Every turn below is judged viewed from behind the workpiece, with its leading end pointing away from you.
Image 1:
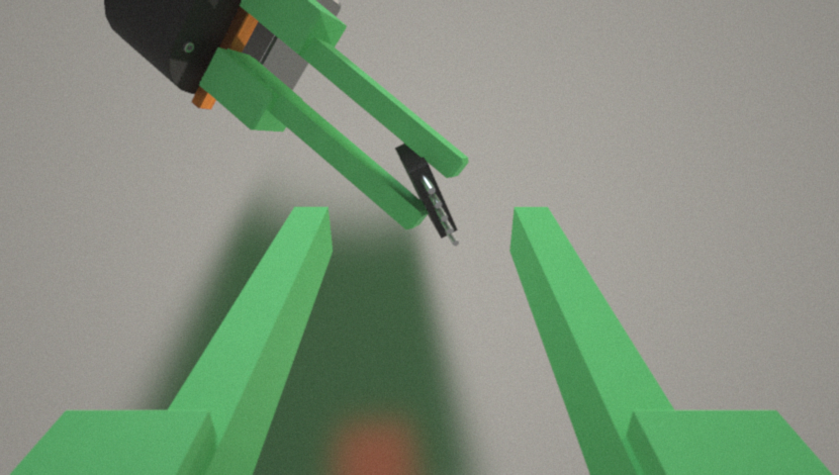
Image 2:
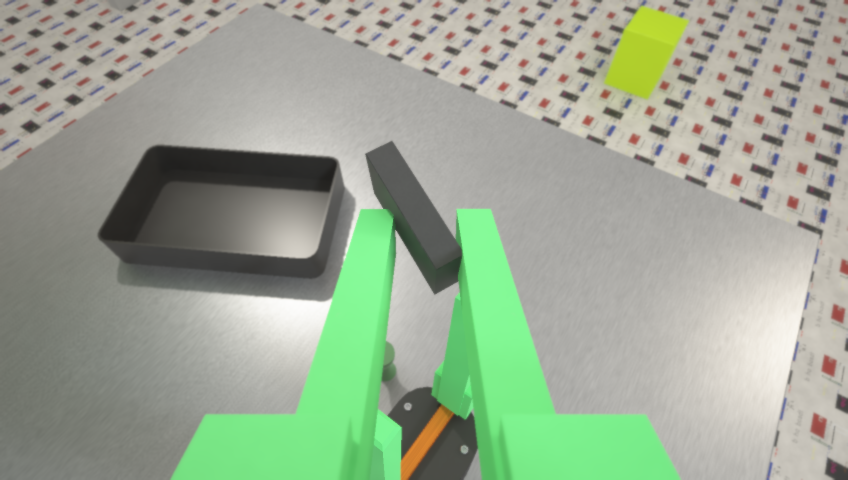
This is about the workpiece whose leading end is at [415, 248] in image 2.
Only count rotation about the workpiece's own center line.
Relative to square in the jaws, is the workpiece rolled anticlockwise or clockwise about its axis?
anticlockwise
